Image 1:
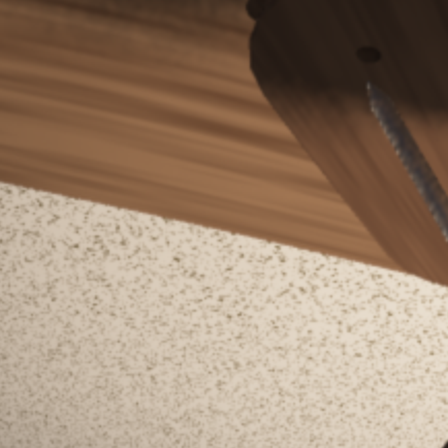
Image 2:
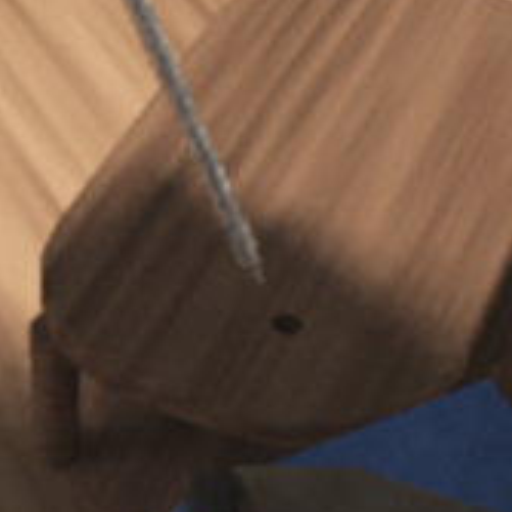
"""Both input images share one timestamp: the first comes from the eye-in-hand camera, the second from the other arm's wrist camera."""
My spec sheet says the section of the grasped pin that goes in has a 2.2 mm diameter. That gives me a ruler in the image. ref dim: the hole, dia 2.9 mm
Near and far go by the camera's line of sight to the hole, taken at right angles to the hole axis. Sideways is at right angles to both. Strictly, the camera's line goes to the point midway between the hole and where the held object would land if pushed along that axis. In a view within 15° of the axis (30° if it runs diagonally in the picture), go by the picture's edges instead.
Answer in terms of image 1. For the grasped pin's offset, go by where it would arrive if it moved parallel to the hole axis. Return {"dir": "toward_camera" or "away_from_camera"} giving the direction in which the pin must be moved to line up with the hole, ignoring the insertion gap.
{"dir": "away_from_camera"}
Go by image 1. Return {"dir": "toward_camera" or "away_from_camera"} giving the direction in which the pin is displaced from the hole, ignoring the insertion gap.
{"dir": "toward_camera"}
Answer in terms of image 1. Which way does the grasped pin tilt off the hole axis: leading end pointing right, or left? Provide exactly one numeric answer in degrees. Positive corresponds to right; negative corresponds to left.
-31
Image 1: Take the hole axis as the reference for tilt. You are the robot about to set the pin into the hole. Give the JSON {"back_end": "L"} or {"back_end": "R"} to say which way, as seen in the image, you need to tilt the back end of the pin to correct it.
{"back_end": "L"}
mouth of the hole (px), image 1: (368, 54)
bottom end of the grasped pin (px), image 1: (368, 81)
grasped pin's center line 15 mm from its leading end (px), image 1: (425, 181)
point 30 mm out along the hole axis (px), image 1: (316, 289)
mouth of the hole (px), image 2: (286, 324)
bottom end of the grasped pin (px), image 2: (259, 282)
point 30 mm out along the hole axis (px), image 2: (312, 74)
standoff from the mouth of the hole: 6.6 mm
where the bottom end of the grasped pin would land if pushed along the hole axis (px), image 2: (255, 332)
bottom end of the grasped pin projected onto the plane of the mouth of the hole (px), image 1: (379, 37)
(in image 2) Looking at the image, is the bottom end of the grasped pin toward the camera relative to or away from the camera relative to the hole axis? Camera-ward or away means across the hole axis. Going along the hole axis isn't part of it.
toward
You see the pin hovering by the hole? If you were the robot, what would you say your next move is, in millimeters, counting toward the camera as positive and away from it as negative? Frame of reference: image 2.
-1.5 mm
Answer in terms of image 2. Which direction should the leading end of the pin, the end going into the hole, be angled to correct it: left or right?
left
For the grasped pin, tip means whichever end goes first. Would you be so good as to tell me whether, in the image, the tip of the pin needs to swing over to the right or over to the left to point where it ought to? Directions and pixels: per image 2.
It needs to swing 27° over to the left.
